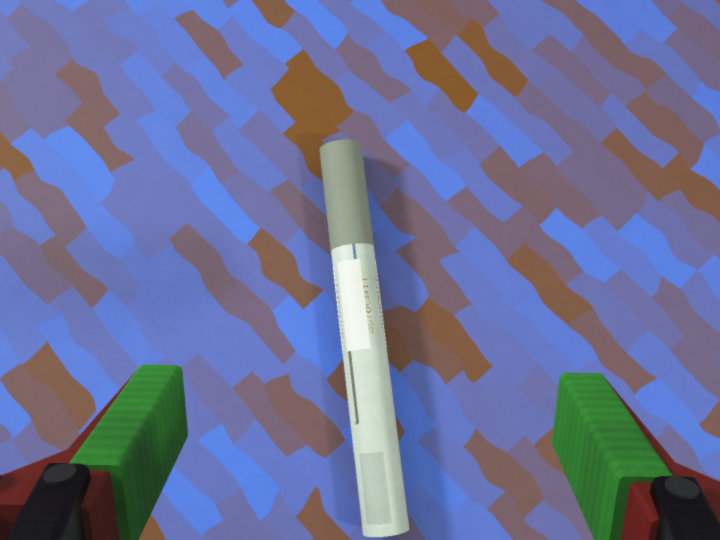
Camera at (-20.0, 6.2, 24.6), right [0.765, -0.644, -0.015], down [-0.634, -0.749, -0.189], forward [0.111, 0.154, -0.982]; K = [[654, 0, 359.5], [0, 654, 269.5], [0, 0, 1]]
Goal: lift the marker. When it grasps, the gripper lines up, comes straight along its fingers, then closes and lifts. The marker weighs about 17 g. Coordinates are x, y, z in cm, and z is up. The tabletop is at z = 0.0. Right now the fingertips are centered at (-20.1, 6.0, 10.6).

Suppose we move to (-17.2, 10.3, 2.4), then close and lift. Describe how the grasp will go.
The fingers miss it, and close on air.

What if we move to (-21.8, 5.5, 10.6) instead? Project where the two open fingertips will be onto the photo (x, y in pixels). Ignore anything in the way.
(134, 473) and (510, 482)

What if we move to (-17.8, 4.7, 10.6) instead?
(310, 377) and (678, 384)
